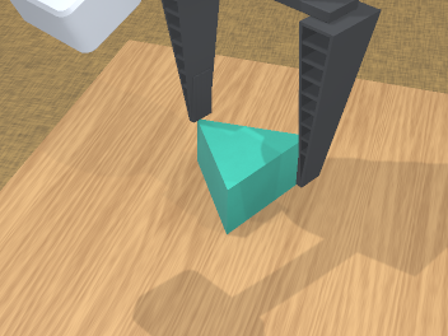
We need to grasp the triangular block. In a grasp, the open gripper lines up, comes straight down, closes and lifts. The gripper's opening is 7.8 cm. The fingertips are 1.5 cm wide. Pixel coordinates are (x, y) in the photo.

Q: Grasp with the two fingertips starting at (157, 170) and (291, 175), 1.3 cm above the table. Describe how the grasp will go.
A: A finger hits the triangular block on the way in.
